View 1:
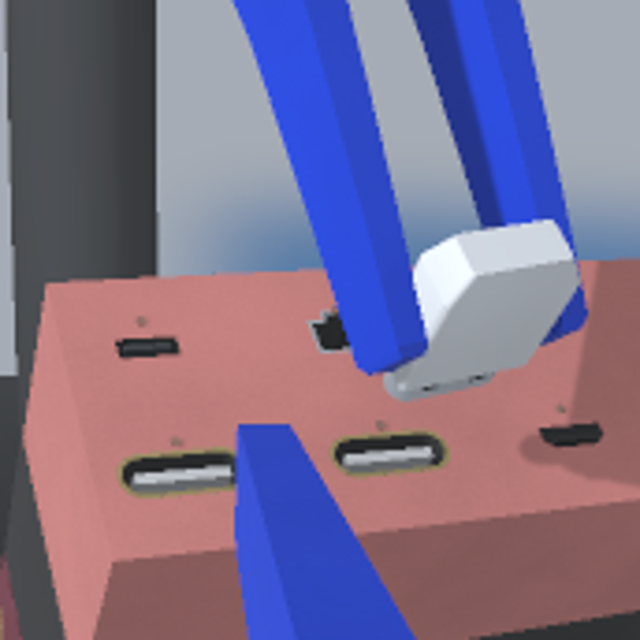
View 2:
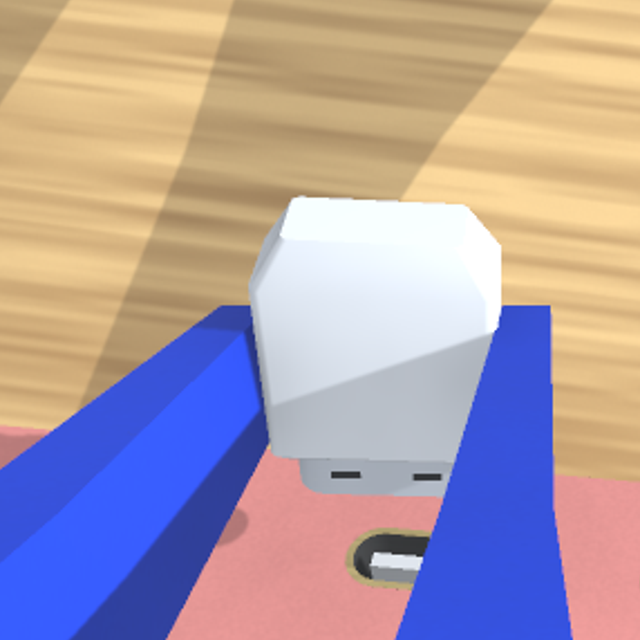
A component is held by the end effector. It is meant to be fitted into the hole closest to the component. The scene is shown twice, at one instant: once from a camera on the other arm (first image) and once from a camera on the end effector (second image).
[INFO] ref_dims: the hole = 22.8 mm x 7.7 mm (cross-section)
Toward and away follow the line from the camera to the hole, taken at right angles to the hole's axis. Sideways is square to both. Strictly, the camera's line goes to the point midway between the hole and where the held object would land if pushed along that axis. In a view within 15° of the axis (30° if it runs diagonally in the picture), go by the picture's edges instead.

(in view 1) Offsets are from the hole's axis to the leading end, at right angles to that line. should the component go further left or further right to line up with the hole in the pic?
further left
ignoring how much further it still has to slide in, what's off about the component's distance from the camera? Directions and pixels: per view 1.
it's too far
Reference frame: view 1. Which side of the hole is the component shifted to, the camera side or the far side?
The far side, 4 mm.
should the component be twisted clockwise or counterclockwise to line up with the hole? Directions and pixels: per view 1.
clockwise
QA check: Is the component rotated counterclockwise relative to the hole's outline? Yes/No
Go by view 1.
Yes
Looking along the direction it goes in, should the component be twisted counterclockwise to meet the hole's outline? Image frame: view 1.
No.
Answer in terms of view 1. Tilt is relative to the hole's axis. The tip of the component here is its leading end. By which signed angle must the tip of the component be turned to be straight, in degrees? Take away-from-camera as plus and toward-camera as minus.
-6°
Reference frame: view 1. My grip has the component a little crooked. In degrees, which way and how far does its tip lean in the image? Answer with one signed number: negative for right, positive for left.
3°
